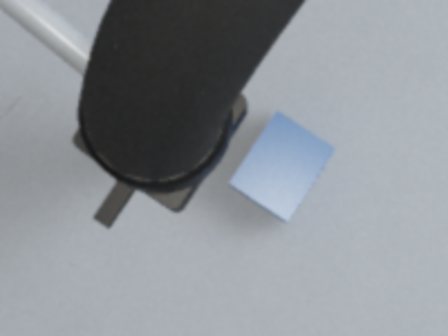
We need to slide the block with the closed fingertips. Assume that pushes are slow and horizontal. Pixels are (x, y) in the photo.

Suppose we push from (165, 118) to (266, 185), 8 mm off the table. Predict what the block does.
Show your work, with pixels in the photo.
In the photo, it goes mostly right.
The center of mass is at (282, 167).
The push's line passes below the center of mass.
Pushing right, below the center of mass, turns it counterclockwise.
Answer: It slides, and turns counterclockwise by about 25° (seen from above).
